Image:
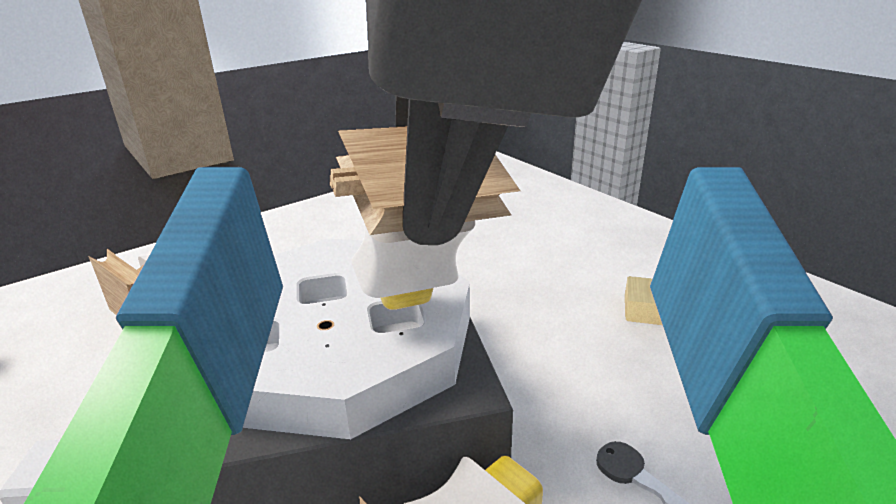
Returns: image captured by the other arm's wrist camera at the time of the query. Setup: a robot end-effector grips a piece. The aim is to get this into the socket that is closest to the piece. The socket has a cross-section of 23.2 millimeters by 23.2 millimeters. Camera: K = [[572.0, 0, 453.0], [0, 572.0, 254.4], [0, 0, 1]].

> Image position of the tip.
[401, 288]
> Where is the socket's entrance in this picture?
[395, 314]
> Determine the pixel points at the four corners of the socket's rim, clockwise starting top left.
[367, 304], [416, 296], [425, 324], [373, 333]
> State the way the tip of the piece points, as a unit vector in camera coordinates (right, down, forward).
[-0.20, 0.68, 0.70]
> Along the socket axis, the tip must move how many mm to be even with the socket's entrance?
12.1 mm
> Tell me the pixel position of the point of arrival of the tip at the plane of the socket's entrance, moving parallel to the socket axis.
[403, 310]
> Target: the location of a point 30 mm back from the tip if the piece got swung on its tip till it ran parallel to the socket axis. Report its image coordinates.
[396, 229]
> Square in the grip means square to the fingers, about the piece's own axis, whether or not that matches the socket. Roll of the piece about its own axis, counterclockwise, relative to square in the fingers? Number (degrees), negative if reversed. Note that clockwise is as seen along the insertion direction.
16
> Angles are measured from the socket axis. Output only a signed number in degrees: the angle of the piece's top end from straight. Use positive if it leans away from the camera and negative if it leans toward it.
-18
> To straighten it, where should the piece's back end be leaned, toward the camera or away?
It should be leaned away from the camera.
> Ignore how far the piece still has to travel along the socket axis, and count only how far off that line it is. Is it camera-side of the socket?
No.
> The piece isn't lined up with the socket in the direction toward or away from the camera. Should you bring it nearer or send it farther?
Nearer
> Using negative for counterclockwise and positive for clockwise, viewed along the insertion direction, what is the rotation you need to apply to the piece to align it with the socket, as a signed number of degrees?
+11°
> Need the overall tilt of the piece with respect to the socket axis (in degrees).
20°
